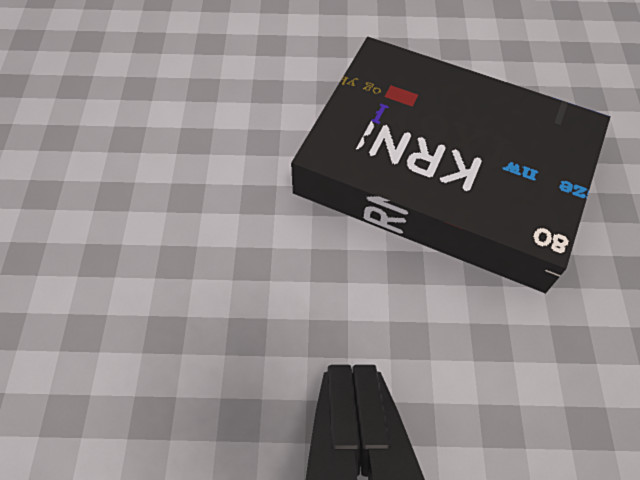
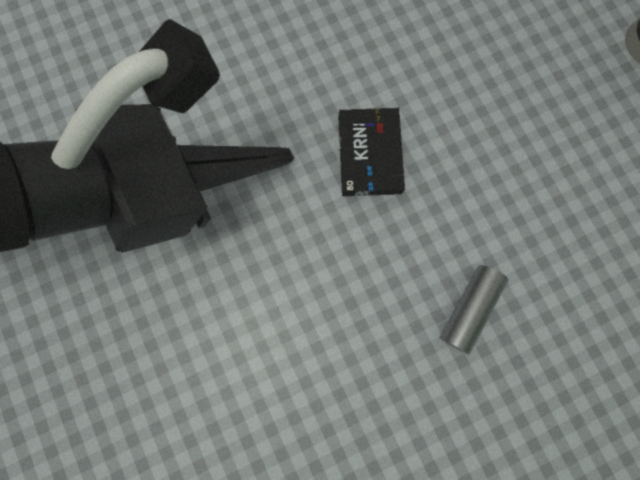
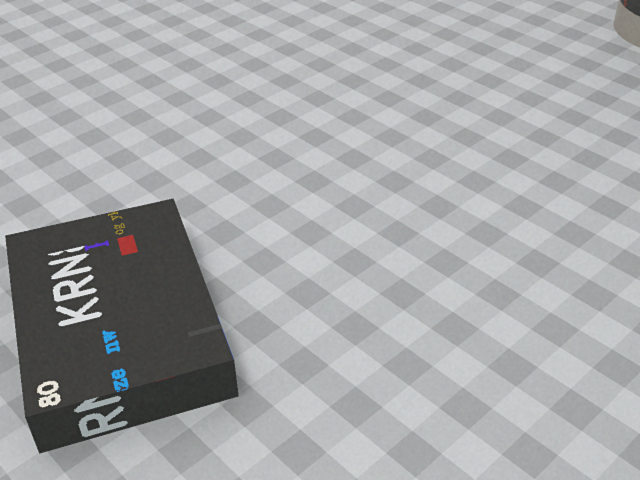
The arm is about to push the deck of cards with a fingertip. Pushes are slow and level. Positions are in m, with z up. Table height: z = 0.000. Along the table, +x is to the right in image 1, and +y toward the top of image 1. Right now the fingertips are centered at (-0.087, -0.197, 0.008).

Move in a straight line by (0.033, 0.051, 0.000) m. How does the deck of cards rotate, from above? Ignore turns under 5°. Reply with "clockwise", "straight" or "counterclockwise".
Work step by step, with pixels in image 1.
The push goes from (351, 377) to (456, 210).
In image 1, it goes mostly up.
The center of mass is at (449, 155).
The push's line passes right of the center of mass.
Pushing up, right of the center of mass, turns it counterclockwise.
Answer: counterclockwise

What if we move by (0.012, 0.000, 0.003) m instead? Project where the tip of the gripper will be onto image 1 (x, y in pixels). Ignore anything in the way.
(398, 374)
